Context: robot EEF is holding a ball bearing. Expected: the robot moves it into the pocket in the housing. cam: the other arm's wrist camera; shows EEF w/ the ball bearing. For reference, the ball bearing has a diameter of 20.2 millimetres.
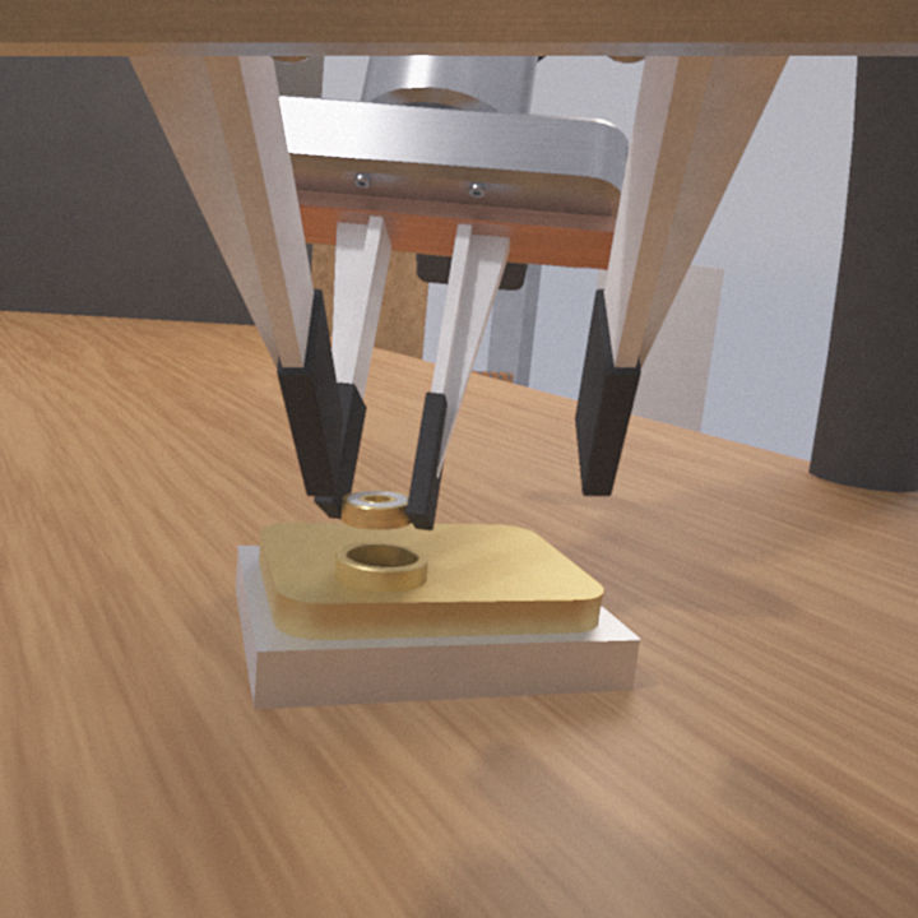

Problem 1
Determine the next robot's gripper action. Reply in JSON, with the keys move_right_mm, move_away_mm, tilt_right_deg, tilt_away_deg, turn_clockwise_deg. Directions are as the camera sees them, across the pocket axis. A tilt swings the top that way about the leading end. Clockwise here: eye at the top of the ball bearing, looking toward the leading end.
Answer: {"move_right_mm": 2.3, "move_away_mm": 2.3, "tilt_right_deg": 3, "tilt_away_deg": 0, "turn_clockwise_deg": 0}
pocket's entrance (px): [382, 555]
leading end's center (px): [377, 519]
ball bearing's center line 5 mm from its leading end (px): [377, 502]
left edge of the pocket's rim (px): [346, 552]
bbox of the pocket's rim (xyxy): [346, 544, 417, 566]
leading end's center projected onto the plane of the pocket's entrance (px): [374, 557]
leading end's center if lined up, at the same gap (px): [385, 518]
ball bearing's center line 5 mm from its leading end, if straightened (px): [378, 503]
